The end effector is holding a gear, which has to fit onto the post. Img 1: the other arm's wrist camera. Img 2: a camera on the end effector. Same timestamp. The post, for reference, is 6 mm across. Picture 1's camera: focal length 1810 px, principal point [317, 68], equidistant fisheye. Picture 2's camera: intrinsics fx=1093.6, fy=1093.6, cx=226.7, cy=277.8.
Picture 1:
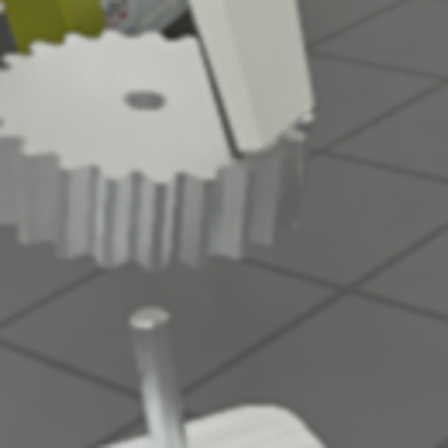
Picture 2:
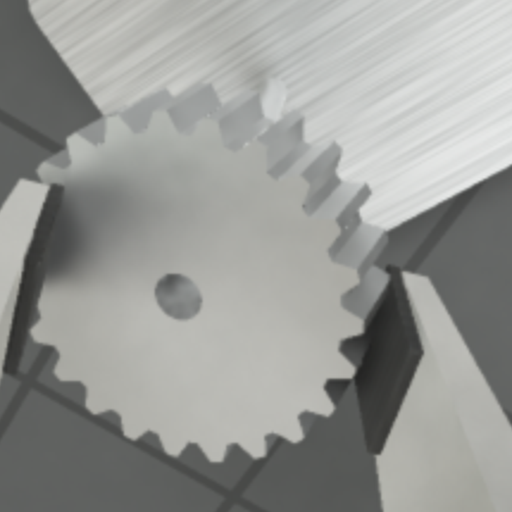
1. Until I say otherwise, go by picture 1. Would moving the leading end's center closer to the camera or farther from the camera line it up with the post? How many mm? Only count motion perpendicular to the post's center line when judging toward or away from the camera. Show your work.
Picture 1: leading end at [139, 185], post at [148, 315]
Picture 2: leading end at [219, 256], post at [240, 173]
Let g be the gap along the axis, d the offset away from picture 1's camera, and s the offset to the right in picture 1
s ≈ 1.9 mm
In picture 1 it looks 20.4 mm out along the axis: 0.89 g + 0.45 d = 20.4
In picture 2 it looks 1.5 mm across the axis (right is positive): 0.63 d - 0.78 s = 1.5
Solving: g = 20.5 mm, d = 4.7 mm
Answer: closer, 4.7 mm
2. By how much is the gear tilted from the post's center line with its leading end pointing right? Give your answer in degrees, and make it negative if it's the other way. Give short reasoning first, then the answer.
Leading end at [139, 185]
10 mm back along its center line: [142, 128]
If it were straight, that would be at [129, 126]
The difference has a component of 12.5 px right
At about 6.44 px/mm, that's 12.5 / 6.44 = 1.9 mm
Its tail end leans asin(1.9 / 10) = 11° that way, so its leading end points left
Answer: -11
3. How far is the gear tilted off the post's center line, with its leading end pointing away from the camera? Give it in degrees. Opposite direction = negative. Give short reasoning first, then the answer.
If it were straight, the gear would be seen about 67° from end-on
It's seen about 61° from end-on
Its tail end leans 67 - 61 = 6° closer to the camera, so its leading end points farther from the camera
Answer: 6
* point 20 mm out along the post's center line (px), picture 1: [129, 201]
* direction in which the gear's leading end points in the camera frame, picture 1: [-0.10, 0.90, 0.42]
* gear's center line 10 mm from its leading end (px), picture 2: [192, 283]
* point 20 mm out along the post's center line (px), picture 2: [220, 223]
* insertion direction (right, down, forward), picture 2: [0.15, -0.45, 0.88]
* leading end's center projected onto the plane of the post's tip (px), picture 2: [239, 202]
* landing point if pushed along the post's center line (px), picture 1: [157, 300]
